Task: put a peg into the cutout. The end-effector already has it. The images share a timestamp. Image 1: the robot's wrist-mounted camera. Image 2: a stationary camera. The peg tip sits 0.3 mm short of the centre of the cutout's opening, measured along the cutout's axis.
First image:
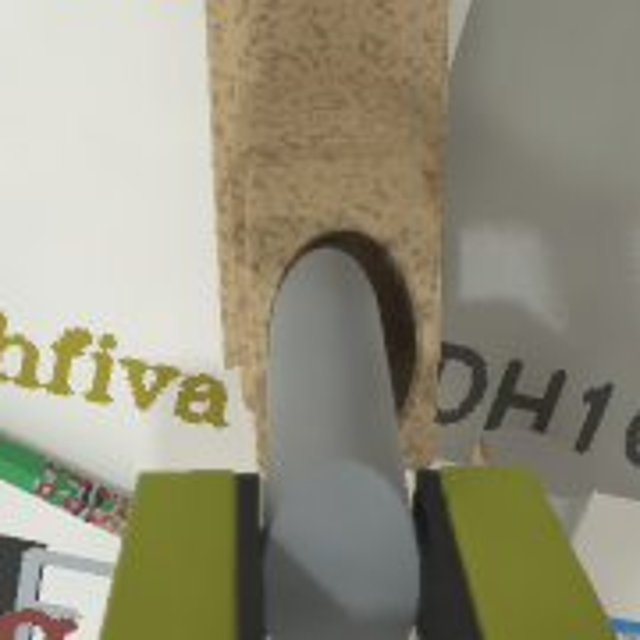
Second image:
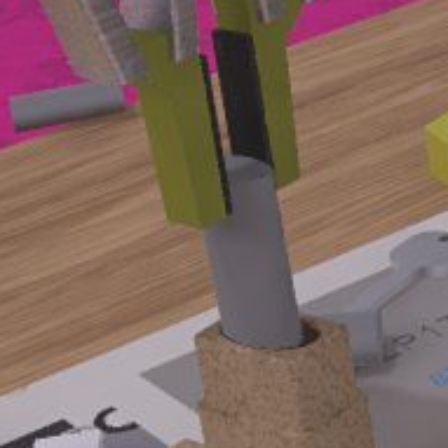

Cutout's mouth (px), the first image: [345, 350]
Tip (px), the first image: [325, 350]
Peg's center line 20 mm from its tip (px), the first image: [331, 446]
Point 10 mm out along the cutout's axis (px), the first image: [351, 394]
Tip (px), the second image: [262, 333]
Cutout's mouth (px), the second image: [269, 330]
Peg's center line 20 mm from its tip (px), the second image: [247, 255]
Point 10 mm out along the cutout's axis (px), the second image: [262, 291]
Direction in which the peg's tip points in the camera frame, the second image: [0.15, 0.94, 0.32]
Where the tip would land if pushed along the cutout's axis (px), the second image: [262, 334]
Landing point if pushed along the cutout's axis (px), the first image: [324, 349]
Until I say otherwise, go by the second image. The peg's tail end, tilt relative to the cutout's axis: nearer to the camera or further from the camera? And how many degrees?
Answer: Nearer, 1°
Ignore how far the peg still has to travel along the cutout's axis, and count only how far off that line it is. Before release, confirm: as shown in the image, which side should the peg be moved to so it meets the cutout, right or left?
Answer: Right
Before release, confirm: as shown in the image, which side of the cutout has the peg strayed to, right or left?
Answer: Left
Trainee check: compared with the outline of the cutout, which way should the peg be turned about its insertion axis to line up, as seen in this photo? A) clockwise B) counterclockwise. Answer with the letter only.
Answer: B
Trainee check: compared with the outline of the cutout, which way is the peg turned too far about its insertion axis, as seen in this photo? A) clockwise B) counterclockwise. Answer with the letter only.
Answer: A
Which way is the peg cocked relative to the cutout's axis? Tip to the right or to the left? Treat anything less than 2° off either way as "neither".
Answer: neither
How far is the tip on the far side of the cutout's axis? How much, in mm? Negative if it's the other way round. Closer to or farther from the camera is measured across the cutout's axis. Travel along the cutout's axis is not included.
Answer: -1.4
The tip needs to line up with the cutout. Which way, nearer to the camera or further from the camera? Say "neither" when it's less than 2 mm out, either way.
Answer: neither
